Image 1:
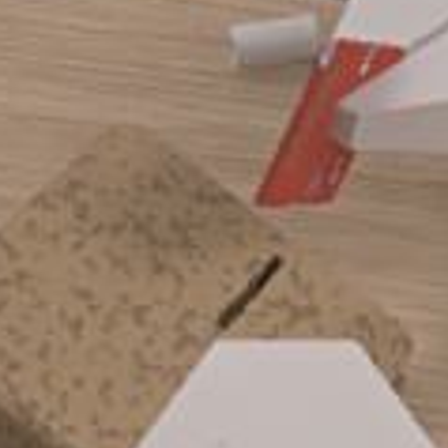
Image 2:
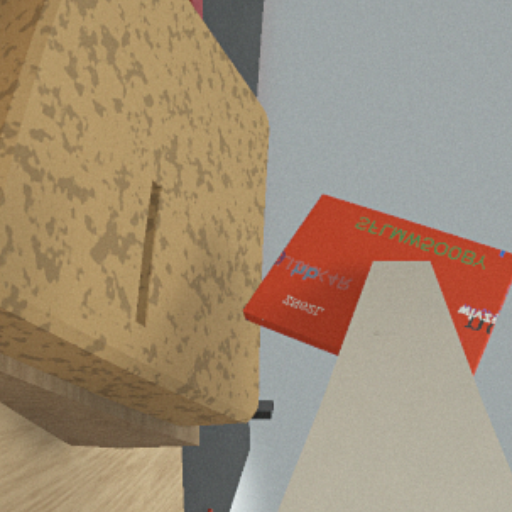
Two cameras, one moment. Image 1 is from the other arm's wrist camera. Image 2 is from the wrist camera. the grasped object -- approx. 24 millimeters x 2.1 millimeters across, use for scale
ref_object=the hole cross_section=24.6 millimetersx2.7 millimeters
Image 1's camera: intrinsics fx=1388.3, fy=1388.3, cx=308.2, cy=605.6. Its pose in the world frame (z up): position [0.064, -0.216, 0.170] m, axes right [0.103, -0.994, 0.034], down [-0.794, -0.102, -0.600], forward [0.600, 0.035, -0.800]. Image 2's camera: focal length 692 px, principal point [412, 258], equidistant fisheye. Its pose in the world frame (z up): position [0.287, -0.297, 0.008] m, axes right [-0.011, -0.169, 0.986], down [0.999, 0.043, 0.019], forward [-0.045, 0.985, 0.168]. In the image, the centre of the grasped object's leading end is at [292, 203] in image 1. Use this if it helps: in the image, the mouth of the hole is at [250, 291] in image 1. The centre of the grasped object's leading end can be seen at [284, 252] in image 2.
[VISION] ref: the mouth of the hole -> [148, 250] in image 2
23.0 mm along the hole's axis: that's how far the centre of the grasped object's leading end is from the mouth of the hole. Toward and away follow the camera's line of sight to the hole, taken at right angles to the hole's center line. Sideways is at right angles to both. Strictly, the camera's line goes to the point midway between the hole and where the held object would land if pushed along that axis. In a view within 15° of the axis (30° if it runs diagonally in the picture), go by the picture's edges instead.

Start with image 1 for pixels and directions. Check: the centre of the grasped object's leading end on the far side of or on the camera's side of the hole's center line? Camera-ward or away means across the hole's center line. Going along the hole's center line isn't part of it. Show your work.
Image 1: leading end at [292, 203], hole at [250, 291]
Image 2: leading end at [284, 252], hole at [148, 250]
Let g be the gap along the axis, d the offset away from image 1's camera, and s the offset to the right in image 1
s ≈ -1.2 mm
In image 1 it looks 18.1 mm out along the axis: 0.67 g + 0.74 d = 18.1
In image 2 it looks 19.4 mm out along the axis: 0.85 g - 0.19 d - 0.5 s = 19.4
Solving: g = 22.9 mm, d = 3.7 mm
Answer: Far side

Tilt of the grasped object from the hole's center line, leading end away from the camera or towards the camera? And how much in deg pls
Towards, 26 degrees

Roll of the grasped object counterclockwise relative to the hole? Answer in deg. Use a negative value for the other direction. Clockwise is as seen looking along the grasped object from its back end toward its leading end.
-18
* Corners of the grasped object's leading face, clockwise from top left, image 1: [252, 201], [322, 198], [330, 204], [260, 208]
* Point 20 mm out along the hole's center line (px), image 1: [285, 228]
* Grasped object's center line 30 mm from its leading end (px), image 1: [364, 54]
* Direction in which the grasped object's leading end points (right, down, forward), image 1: [-0.43, 0.73, 0.53]
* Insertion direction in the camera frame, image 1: [-0.37, 0.40, 0.84]
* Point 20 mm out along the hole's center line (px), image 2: [262, 229]
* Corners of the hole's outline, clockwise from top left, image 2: [153, 179], [161, 187], [146, 326], [136, 321]
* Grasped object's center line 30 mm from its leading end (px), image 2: [480, 320]
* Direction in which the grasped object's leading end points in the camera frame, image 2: [-0.92, -0.30, 0.24]
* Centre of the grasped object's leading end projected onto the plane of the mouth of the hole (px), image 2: [152, 274]
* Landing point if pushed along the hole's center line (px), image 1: [252, 276]

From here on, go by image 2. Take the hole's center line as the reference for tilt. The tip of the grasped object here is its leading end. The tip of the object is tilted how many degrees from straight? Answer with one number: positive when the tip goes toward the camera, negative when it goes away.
-6°
